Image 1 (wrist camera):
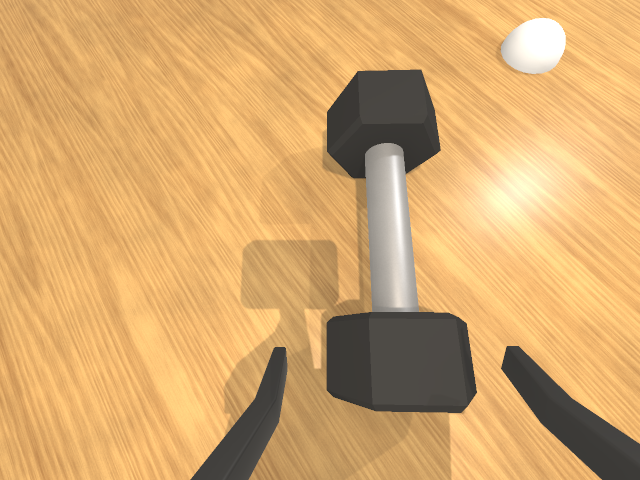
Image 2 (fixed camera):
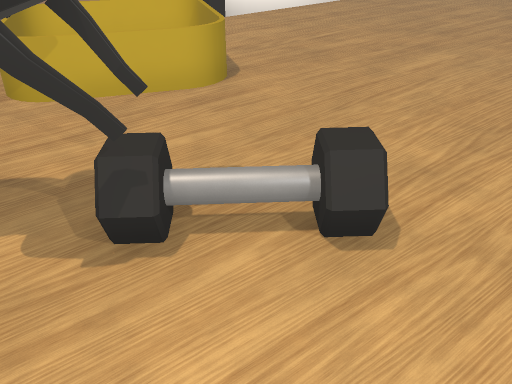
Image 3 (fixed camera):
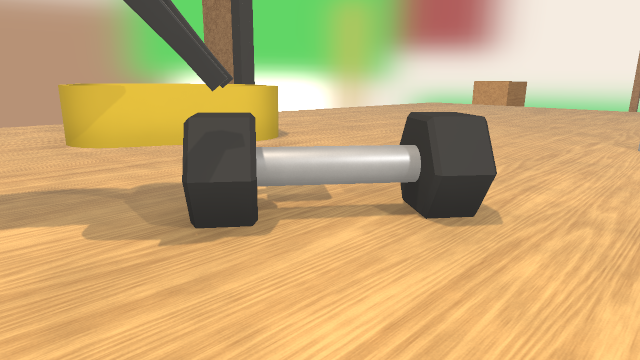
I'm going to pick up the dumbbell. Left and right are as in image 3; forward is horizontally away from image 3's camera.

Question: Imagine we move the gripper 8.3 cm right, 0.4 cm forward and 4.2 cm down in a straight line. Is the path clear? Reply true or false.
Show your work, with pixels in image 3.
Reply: Path of the gripper's tip: (224, 84) to (359, 152)
Height above the table: 8.0 cm to 3.8 cm
Nothing is in the way.
Answer: true
